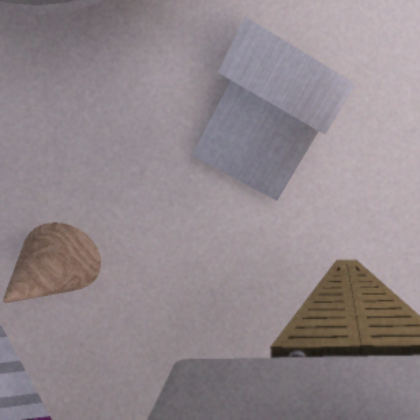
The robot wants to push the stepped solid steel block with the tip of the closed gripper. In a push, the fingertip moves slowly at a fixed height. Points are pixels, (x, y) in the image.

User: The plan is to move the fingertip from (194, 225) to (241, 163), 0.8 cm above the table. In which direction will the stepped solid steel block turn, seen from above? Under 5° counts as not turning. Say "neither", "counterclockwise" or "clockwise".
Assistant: neither
